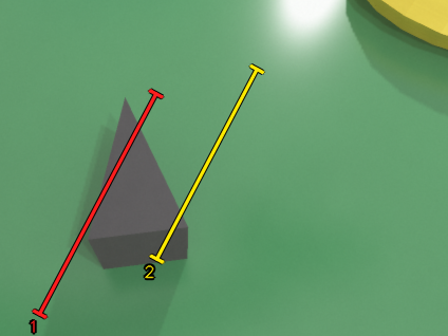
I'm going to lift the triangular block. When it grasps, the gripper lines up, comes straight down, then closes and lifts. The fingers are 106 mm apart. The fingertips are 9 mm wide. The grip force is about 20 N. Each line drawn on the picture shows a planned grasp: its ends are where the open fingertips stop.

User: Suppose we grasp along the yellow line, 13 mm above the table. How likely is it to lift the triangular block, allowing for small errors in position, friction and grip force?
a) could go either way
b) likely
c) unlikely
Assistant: c
